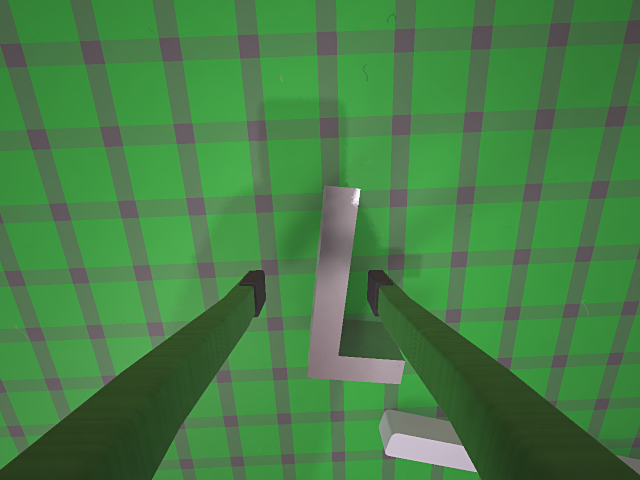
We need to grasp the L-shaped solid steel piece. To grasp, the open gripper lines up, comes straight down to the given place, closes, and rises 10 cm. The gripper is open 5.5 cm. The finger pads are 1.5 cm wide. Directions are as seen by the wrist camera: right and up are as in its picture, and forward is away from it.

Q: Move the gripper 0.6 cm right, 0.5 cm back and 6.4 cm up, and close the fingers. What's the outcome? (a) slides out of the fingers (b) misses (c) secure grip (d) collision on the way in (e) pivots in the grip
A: b

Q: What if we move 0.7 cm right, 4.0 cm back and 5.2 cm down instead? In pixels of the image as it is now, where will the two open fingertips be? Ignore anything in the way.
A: [260, 448] and [409, 446]

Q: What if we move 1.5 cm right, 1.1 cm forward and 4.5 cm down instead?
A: [295, 358] and [388, 357]
